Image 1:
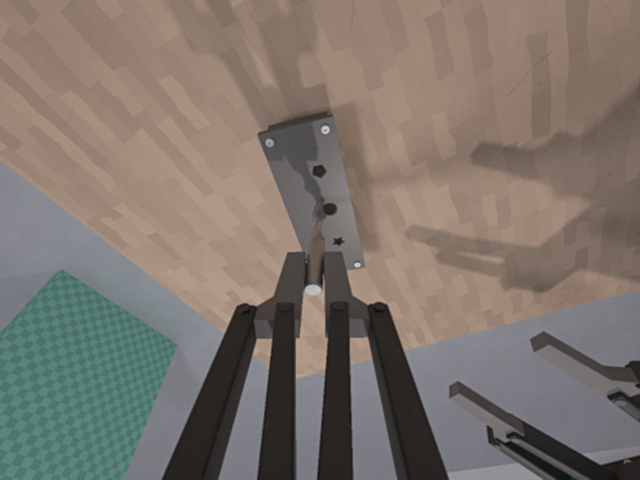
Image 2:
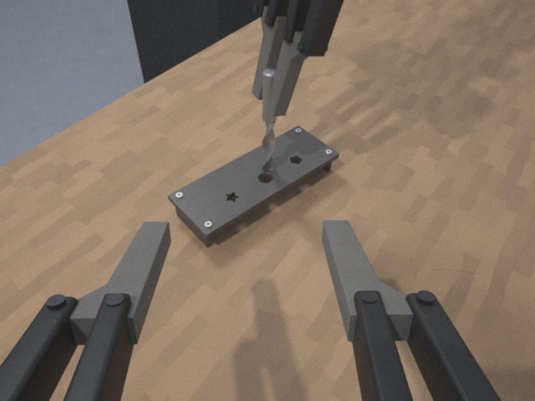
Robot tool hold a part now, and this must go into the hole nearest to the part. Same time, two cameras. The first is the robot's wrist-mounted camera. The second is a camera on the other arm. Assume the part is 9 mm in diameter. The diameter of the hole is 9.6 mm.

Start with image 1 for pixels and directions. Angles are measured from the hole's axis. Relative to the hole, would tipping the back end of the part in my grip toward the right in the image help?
Yes
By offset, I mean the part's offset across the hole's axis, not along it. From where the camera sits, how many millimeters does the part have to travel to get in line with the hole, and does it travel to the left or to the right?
6 mm, to the right
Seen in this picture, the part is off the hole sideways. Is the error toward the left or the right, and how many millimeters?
Toward the left, 6 mm
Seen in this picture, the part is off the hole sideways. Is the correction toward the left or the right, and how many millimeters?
Toward the right, 6 mm
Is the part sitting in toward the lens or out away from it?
in
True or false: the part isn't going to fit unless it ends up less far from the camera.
False
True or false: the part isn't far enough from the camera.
True
